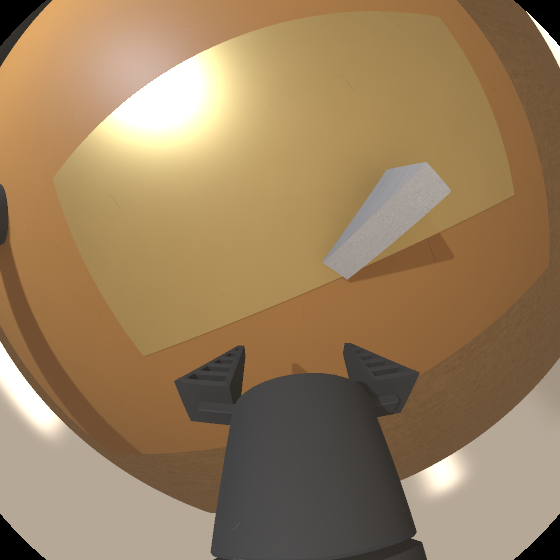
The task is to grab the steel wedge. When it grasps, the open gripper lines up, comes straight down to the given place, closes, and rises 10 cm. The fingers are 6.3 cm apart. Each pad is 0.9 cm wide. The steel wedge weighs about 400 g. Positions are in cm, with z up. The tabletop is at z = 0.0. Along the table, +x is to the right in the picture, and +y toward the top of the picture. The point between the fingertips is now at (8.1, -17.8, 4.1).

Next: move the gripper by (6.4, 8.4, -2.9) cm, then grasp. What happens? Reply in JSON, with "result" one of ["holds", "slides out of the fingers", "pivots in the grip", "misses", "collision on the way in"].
{"result": "holds"}
